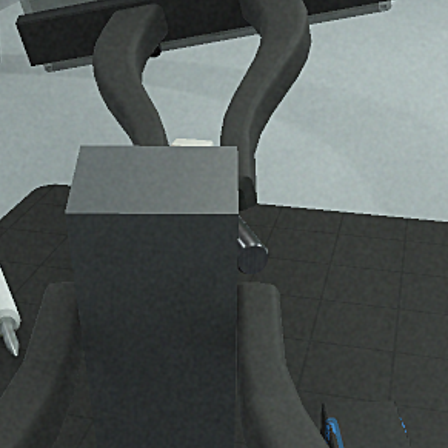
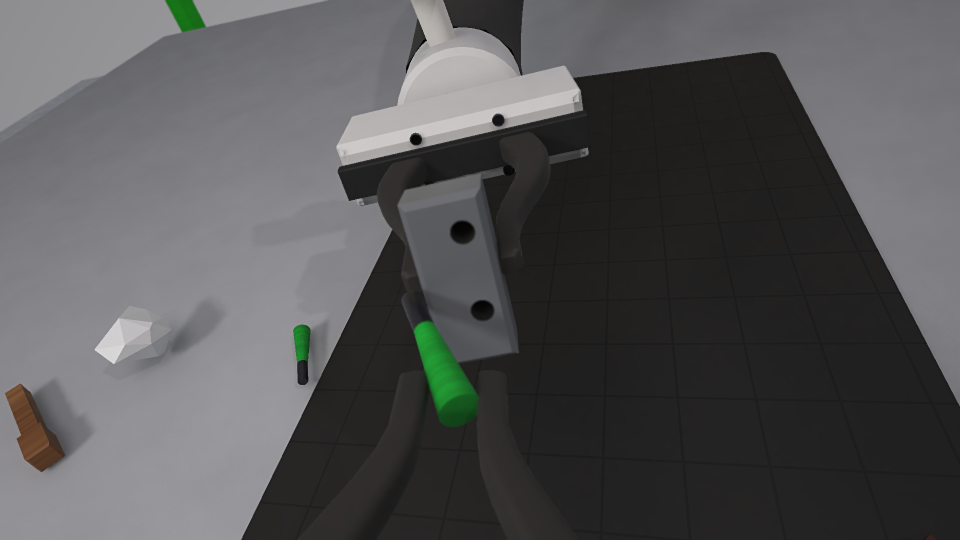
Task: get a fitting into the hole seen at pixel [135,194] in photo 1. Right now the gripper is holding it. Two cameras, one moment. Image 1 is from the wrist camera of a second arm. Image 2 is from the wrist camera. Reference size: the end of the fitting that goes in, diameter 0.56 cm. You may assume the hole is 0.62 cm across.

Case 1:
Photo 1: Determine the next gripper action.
Swing the fitting's back end 17 deg to the right and 17 deg toward the viewer, pivoting on its tip. Move the fitting 18.3 mm to the left and 13.8 mm toward the viewer. Then guide it straight in.
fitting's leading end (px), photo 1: (253, 260)
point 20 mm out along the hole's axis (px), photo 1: (145, 117)
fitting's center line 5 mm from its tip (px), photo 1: (242, 246)
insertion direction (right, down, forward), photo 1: [-0.01, 0.59, -0.81]
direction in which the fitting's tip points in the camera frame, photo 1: [0.30, 0.32, -0.90]
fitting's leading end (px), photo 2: (411, 298)
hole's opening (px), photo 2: (462, 232)
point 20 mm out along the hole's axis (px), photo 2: (458, 262)
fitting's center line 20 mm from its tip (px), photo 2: (432, 347)
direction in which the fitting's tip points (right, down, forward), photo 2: [-0.34, -0.55, 0.76]
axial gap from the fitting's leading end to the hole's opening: 1.6 mm
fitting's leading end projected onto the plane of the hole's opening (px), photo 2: (411, 295)
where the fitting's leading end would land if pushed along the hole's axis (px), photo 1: (253, 267)
